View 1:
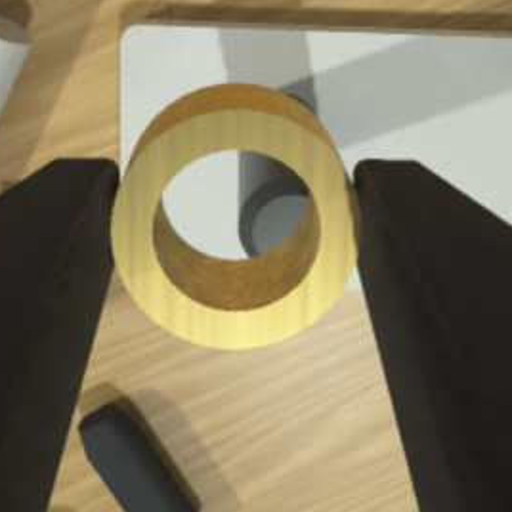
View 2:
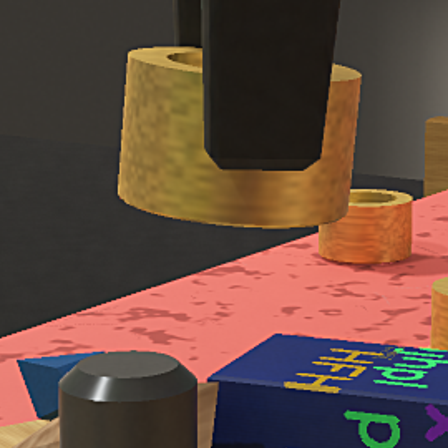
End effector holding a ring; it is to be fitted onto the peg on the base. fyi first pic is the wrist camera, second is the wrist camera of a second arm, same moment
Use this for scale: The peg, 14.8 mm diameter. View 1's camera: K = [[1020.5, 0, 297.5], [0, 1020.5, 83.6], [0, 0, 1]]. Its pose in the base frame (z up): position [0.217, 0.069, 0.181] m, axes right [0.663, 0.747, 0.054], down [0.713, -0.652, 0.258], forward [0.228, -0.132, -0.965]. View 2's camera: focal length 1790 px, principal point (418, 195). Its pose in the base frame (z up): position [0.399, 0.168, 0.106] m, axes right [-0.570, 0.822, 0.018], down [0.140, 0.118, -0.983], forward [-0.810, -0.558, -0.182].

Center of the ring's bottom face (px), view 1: (235, 189)
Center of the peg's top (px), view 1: (292, 232)
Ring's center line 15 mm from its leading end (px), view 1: (237, 229)
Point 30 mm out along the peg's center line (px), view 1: (305, 342)
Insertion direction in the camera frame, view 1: [-0.05, -0.26, 0.96]
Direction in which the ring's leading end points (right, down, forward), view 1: [-0.07, -0.18, 0.98]
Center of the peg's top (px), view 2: (128, 363)
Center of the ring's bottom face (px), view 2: (233, 203)
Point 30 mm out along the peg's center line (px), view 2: (124, 87)
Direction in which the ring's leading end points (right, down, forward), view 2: [-0.10, 0.98, 0.18]
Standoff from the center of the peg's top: 15.9 mm
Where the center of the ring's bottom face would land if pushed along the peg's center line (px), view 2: (233, 340)
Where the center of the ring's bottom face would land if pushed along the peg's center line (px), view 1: (236, 146)

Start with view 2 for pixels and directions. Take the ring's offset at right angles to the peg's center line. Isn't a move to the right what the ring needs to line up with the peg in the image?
No

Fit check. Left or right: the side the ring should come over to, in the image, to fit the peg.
Left

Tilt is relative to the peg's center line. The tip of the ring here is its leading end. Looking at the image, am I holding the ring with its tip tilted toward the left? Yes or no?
Yes

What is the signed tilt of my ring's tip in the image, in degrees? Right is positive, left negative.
-5°

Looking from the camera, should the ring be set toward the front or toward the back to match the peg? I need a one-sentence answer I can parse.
It should be set toward the front.

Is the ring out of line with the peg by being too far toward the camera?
No
